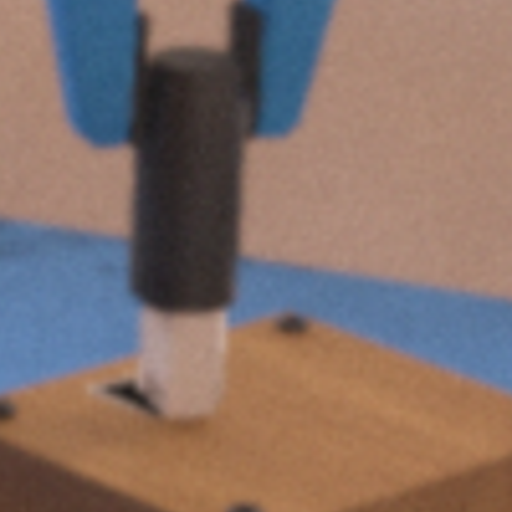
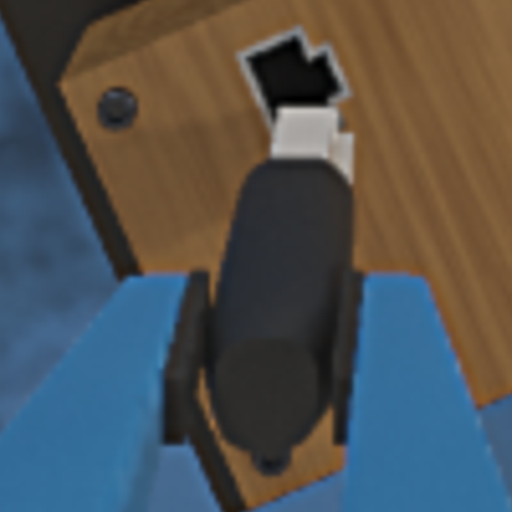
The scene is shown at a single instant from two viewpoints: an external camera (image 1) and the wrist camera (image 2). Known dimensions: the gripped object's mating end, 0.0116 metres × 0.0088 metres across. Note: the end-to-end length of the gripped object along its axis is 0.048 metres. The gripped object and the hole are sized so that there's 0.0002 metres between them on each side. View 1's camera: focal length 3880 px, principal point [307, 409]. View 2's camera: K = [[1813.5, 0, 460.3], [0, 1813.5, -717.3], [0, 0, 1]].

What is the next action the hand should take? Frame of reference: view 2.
Roll the gripped object 24.1° anticlockwise, as seen from its back end. Move the gripped object 3.4 mm to the left and 6.5 mm toward the viewer. Then guide it straight in.
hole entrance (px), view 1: [142, 396]
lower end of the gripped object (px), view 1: [175, 403]
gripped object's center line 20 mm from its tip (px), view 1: [183, 261]
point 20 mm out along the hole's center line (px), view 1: [149, 257]
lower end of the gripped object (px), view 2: [307, 153]
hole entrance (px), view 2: [291, 90]
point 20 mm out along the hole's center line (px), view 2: [274, 170]
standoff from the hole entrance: 1.5 mm
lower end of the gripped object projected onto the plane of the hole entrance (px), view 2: [308, 147]
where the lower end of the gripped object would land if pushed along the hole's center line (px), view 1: [175, 413]
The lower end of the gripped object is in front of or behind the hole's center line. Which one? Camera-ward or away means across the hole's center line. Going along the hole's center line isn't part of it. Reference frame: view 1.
in front
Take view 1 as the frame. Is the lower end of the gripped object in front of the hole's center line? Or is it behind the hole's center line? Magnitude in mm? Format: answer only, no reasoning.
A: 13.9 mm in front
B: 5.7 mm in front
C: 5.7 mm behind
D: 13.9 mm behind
B
